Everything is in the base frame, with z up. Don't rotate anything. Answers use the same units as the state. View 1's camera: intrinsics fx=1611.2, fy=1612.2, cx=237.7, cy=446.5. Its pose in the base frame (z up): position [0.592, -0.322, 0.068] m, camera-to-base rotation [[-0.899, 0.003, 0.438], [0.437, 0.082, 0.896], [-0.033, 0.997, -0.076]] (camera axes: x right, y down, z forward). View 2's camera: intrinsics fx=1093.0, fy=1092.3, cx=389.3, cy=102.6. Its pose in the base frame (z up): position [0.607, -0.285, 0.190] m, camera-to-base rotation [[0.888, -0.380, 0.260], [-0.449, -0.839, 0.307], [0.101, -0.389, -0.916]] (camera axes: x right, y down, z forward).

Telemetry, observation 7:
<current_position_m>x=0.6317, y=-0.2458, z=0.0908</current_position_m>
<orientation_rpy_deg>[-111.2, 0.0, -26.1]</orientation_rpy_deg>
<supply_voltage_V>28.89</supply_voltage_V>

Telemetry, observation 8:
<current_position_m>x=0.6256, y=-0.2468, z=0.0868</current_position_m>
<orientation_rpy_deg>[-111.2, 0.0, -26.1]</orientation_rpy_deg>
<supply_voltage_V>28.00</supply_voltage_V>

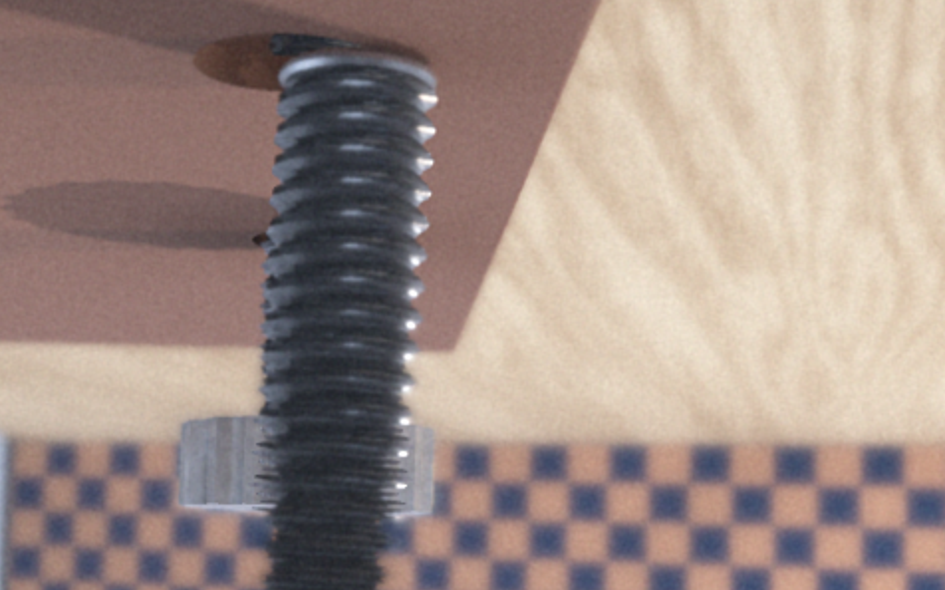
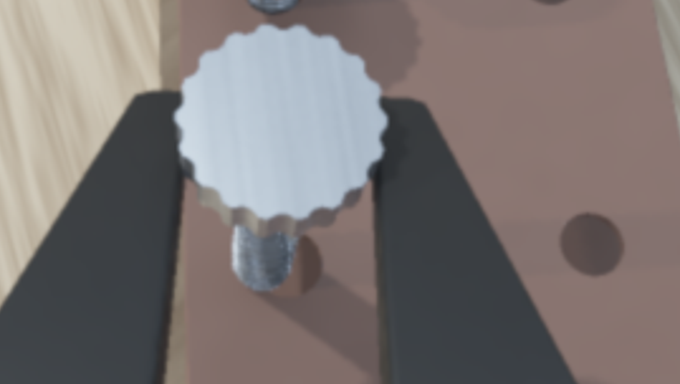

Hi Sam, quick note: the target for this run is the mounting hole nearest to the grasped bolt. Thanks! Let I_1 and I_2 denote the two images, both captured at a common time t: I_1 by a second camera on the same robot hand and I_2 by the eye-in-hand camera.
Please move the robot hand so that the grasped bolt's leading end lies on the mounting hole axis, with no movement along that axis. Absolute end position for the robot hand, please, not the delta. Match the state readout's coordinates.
x=0.6288, y=-0.2483, z=0.0868
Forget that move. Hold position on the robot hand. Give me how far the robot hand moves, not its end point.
x=0.0000, y=0.0000, z=0.0000
